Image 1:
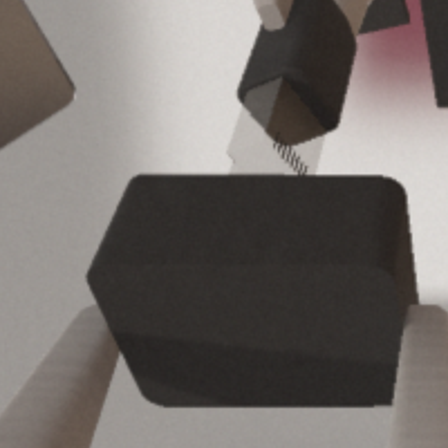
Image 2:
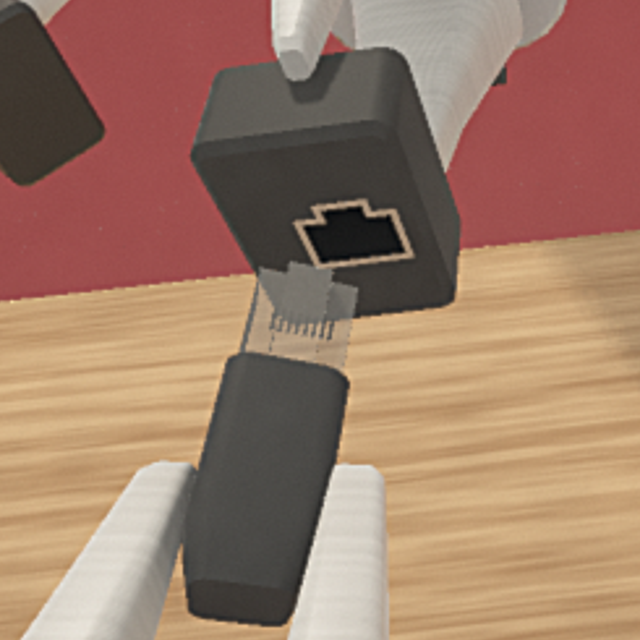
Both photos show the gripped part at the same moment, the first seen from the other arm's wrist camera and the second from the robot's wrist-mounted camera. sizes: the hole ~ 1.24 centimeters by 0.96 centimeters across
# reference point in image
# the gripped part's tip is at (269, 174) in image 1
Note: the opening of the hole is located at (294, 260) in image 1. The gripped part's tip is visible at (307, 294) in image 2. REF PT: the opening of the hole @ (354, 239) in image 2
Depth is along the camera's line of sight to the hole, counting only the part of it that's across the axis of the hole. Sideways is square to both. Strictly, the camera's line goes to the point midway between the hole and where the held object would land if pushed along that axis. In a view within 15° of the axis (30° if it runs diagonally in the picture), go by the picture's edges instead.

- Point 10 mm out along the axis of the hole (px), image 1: (306, 211)
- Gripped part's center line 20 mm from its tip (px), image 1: (293, 91)
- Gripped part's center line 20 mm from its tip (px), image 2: (279, 424)
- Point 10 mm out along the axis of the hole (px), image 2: (346, 292)
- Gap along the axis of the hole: 1.55 cm
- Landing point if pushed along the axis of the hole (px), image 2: (323, 209)
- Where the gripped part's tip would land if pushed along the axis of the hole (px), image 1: (247, 248)
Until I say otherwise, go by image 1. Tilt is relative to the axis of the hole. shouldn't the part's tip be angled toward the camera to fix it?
yes
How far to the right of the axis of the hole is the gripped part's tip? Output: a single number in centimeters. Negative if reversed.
-0.63
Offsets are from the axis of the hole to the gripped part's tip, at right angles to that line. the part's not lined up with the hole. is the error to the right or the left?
to the left
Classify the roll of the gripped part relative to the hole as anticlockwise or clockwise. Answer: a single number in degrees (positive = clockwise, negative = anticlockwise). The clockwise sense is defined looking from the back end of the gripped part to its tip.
+25.8
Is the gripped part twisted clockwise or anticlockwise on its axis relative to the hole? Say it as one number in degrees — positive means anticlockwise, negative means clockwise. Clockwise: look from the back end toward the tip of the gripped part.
-25.8
